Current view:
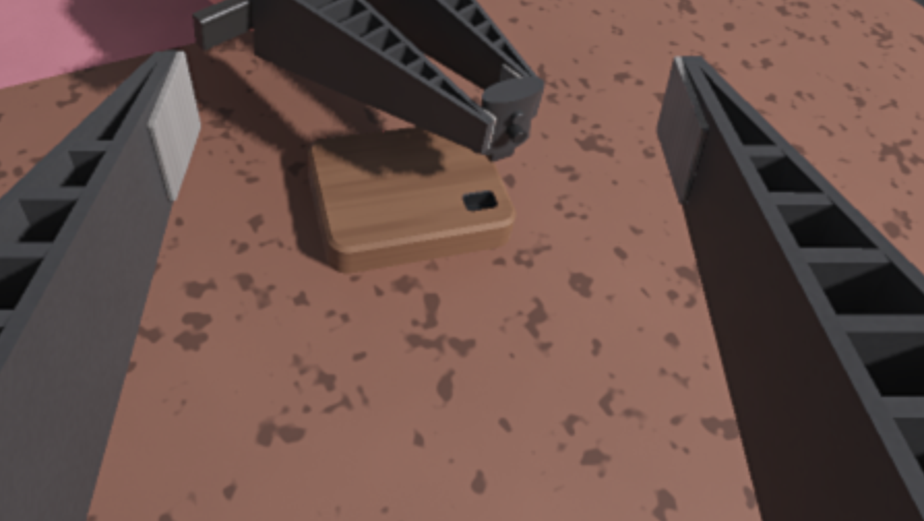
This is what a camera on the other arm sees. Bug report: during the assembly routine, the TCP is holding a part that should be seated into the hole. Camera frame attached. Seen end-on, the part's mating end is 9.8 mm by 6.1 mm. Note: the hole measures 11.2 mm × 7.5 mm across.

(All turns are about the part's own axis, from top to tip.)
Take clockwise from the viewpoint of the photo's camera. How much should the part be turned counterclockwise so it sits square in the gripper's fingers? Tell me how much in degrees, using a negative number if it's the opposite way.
17

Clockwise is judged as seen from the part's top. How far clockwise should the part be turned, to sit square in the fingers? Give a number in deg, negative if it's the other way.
-17

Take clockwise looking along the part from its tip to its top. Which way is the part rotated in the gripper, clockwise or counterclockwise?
Counterclockwise
